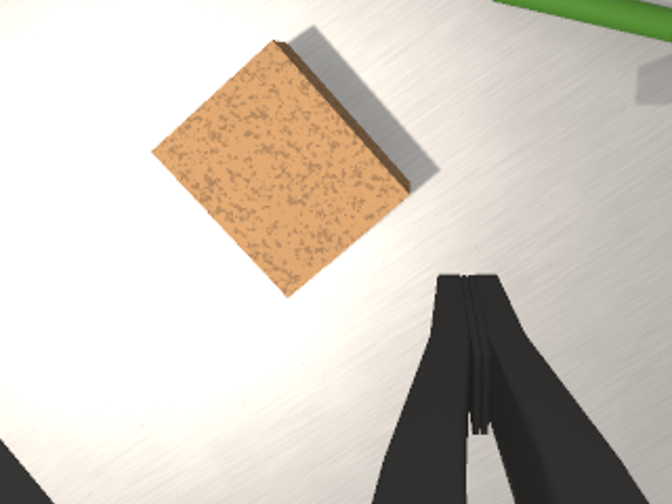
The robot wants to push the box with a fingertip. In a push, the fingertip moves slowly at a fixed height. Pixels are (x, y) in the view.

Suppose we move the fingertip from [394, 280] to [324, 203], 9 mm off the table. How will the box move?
It slides along with almost no turn.
